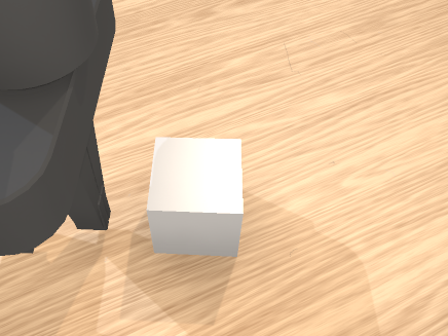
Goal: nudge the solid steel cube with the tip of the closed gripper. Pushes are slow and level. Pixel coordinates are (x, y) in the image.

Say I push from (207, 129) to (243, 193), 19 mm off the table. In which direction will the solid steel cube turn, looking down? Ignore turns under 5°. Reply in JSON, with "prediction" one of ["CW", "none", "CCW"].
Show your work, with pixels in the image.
In the image, it goes mostly down.
The center of mass is at (196, 197).
The push's line passes right of the center of mass.
Pushing down, right of the center of mass, turns it clockwise.
Answer: {"prediction": "CW"}
